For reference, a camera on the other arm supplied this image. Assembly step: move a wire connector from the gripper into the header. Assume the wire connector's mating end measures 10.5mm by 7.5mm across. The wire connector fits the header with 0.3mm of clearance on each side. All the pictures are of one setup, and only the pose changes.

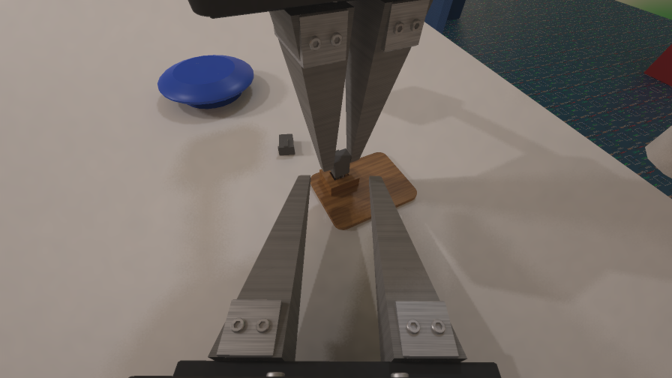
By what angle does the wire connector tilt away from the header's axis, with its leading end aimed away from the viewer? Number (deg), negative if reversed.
3.2

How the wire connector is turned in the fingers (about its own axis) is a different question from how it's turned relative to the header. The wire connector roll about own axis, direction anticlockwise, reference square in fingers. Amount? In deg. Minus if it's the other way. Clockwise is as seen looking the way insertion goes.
-0.3

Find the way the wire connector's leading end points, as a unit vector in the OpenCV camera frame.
[-0.03, 0.58, 0.81]

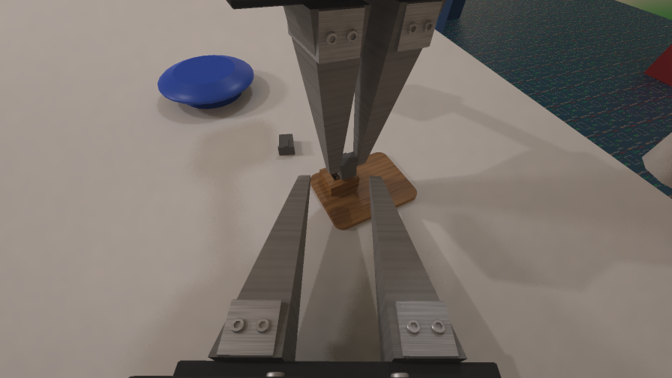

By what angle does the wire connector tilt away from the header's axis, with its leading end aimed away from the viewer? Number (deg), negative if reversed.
6.2

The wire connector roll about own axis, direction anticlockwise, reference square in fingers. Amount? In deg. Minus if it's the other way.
-5.1

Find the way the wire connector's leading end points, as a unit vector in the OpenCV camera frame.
[0.00, 0.54, 0.84]

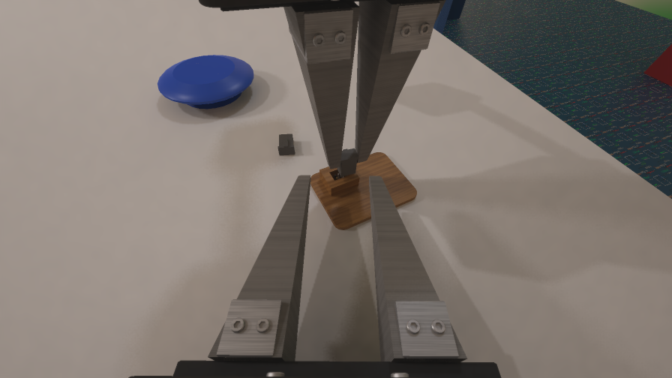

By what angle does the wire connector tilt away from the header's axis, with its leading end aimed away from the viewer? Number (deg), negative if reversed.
1.0

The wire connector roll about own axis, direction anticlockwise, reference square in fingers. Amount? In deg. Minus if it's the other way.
0.0

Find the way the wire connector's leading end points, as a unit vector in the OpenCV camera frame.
[-0.05, 0.61, 0.79]

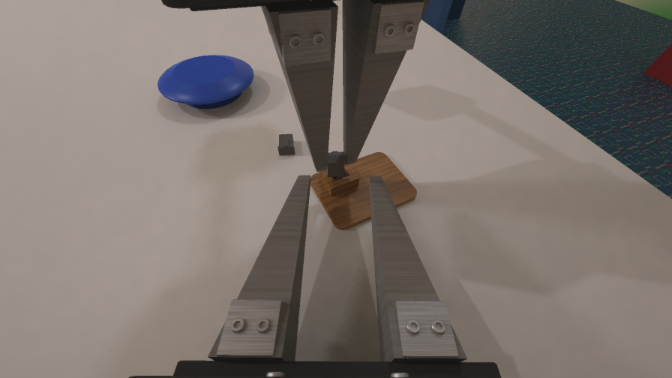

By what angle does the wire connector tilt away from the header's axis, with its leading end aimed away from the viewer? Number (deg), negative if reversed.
8.0

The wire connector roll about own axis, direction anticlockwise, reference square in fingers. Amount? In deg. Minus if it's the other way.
-13.6

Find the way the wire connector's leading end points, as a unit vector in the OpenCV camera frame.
[-0.04, 0.51, 0.86]

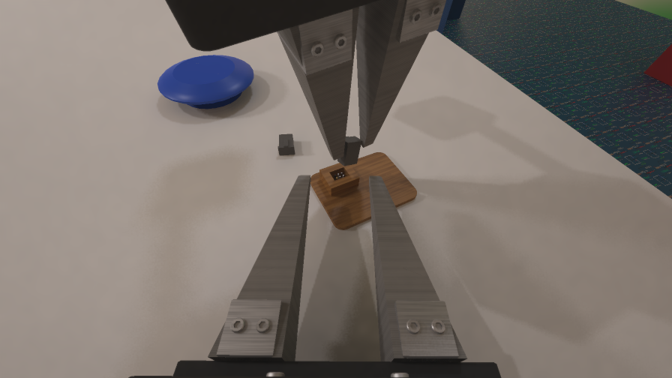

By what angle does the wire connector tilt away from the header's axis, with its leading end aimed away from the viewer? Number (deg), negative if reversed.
-20.0

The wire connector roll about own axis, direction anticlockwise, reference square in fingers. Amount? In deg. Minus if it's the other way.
10.8

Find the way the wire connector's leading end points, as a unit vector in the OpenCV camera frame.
[-0.16, 0.84, 0.52]

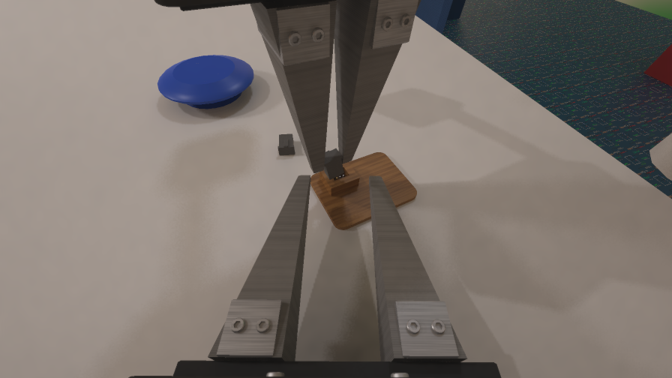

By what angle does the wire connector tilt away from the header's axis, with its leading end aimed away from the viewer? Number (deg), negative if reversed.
2.6

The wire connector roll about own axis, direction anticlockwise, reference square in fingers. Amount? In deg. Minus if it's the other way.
0.7

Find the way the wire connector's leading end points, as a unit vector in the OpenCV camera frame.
[0.13, 0.59, 0.80]

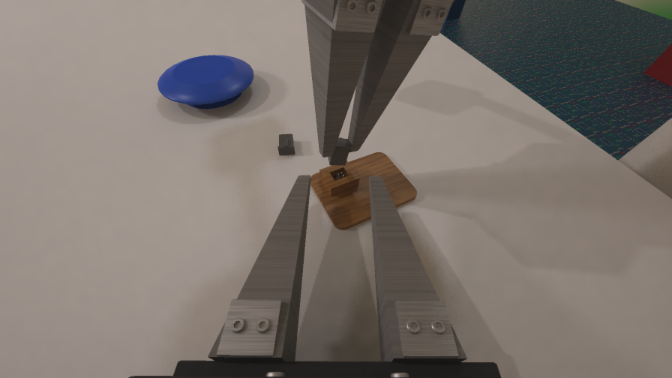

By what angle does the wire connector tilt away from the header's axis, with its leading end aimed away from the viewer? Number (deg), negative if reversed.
-4.4

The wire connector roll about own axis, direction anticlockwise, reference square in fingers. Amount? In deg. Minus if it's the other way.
-17.8

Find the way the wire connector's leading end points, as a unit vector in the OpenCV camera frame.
[-0.19, 0.67, 0.72]

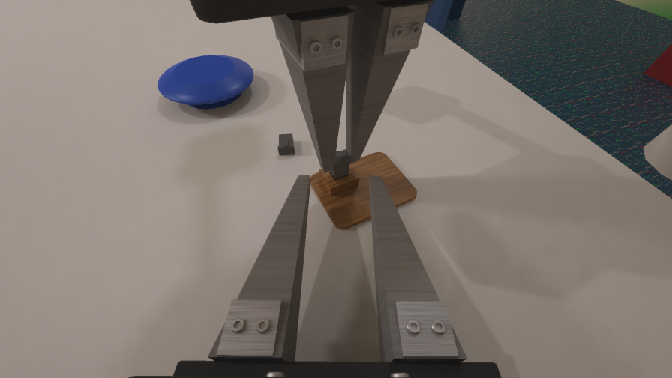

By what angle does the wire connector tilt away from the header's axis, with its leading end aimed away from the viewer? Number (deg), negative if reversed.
0.0

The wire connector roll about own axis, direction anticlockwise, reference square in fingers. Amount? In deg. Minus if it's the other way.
0.0

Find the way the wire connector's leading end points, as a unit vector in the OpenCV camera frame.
[-0.04, 0.62, 0.78]
